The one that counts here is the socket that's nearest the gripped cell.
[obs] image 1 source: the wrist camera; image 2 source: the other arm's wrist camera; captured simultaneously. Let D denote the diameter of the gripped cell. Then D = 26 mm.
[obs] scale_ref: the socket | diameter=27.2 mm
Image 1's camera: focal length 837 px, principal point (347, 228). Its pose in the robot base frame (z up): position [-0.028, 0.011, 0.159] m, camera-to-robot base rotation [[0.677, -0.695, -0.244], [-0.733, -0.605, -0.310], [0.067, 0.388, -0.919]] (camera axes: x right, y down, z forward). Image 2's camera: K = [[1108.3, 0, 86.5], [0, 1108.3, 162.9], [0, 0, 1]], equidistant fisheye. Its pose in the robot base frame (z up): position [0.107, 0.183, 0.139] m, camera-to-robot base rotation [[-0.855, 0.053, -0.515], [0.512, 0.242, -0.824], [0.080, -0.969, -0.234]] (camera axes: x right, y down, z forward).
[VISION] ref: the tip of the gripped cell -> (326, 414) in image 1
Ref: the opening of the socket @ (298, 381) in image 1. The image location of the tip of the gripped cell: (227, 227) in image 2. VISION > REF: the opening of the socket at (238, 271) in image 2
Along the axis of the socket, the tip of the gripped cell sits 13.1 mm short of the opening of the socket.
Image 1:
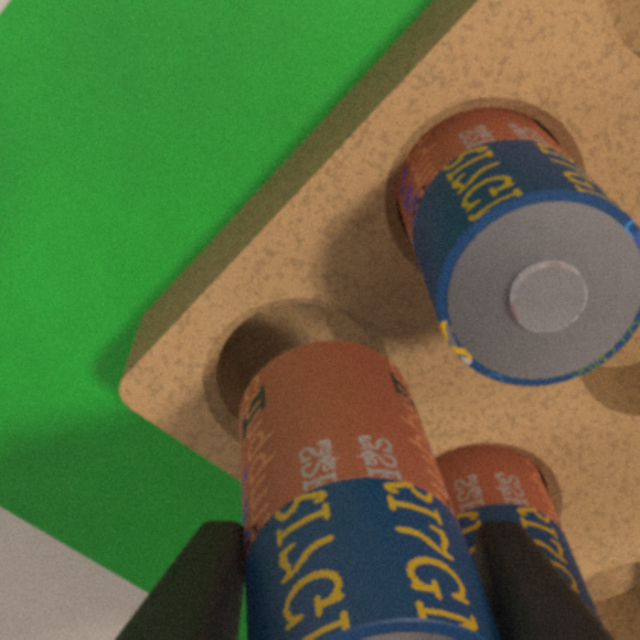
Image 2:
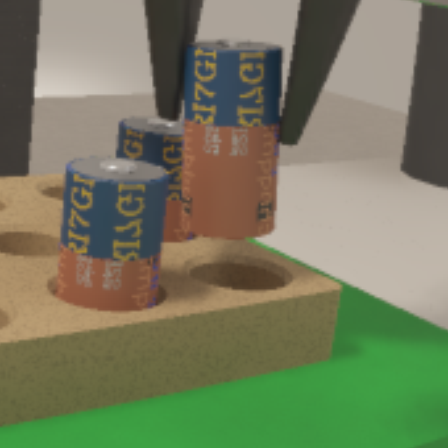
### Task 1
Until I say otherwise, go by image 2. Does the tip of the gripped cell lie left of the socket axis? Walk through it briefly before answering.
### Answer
Tip at (227, 227), socket at (238, 271)
Gap along the axis ≈ 13.1 mm
Pushed straight in, it lands at (222, 271)
Its miss has a component of 15.7 px left
Scale that way ≈ 3.58 px/mm
Offset = 15.7 / 3.58 = 4.4 mm
Final answer: Yes
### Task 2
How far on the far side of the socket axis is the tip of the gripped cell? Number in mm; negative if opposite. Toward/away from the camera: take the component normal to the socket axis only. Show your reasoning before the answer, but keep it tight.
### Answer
Image 2: tip at (227, 227), socket at (238, 271)
Image 1: tip at (326, 414), socket at (298, 381)
Let g be the gap along the axis, d the offset away from image 2's camera, and s the offset to the right in image 2
s ≈ -4.4 mm
In image 2 it looks 11.7 mm out along the axis: 0.95 g + 0.31 d = 11.7
In image 1 it looks 5.0 mm out along the axis: 0.55 g + 0.83 d + 0.1 s = 5.0
Solving: g = 13.0 mm, d = -2.1 mm
Final answer: -2.1
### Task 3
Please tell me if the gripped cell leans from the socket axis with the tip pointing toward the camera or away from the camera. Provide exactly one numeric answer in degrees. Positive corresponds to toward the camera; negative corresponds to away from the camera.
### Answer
1
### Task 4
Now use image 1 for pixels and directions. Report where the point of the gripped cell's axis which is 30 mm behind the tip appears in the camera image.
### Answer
(356, 565)
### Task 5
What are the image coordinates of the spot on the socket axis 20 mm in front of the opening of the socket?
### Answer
(299, 459)
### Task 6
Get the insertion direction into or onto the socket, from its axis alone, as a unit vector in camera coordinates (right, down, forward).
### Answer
[-0.07, -0.39, 0.92]
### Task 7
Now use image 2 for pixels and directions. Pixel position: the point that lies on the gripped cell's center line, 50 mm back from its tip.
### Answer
(234, 44)
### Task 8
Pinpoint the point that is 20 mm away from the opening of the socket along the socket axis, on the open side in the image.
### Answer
(246, 202)
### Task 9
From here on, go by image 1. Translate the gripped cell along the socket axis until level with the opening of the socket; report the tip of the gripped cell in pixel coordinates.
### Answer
(322, 367)
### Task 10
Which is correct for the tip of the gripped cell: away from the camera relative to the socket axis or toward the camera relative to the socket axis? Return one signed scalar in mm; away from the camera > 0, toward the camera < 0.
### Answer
-2.5
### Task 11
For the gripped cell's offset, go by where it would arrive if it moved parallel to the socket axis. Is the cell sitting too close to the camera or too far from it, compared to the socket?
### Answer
Too close
